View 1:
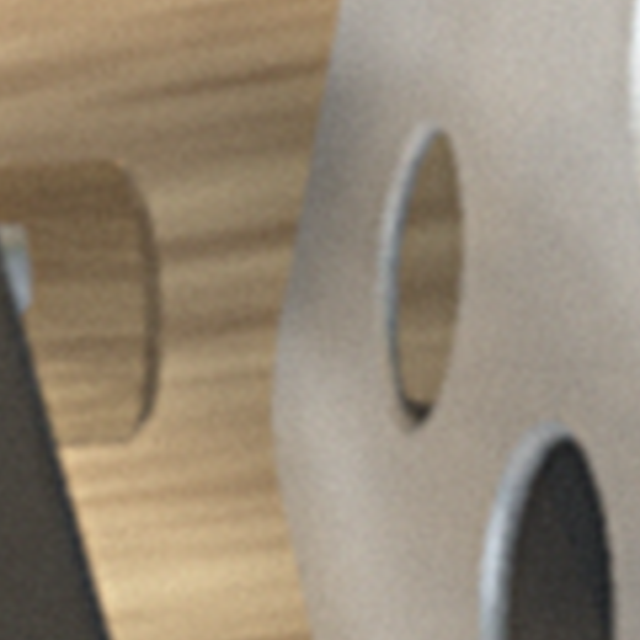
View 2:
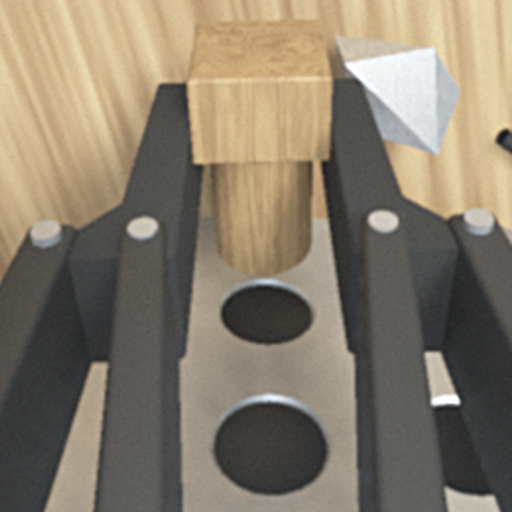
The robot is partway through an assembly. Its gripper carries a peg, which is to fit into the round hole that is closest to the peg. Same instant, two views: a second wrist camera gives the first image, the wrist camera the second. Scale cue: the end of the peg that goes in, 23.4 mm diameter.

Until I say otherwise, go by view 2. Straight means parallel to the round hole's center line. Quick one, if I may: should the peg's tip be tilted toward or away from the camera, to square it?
Toward

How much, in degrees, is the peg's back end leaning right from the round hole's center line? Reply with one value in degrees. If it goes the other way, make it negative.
-3

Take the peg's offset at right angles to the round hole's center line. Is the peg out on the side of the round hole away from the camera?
No
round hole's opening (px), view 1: [416, 277]
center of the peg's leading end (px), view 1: [138, 300]
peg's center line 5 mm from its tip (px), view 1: [77, 303]
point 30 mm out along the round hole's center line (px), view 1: [50, 255]
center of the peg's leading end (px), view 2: [264, 247]
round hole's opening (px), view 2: [266, 310]
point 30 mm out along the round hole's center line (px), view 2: [271, 214]
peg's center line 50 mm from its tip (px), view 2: [259, 65]
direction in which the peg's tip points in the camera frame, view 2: [0.01, 0.84, 0.55]
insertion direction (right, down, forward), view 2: [-0.05, 0.89, 0.46]
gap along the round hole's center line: 22.8 mm
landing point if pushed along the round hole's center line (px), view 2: [260, 319]
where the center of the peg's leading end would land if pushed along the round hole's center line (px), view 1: [420, 317]

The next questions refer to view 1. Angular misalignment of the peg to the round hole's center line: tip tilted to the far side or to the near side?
far side

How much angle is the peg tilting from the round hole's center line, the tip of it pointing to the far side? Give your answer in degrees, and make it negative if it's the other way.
3
